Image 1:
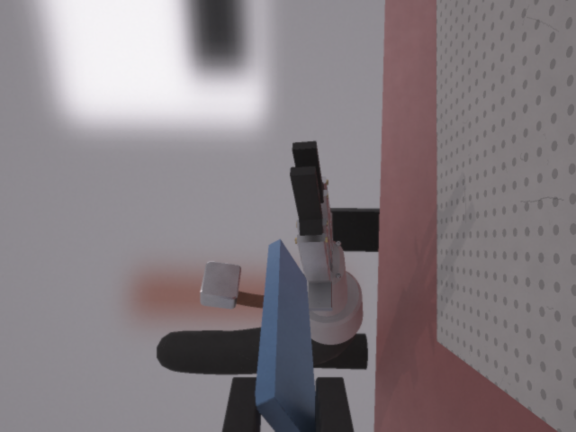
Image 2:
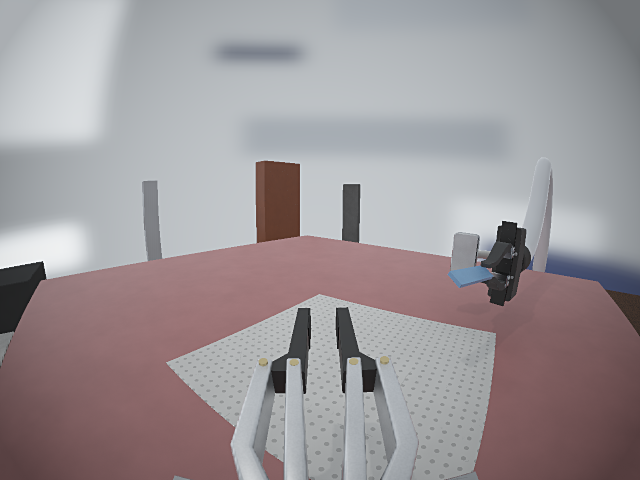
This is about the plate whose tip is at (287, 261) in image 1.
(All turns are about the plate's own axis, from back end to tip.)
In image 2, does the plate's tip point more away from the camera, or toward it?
Toward
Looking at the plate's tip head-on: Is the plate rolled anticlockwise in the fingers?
No
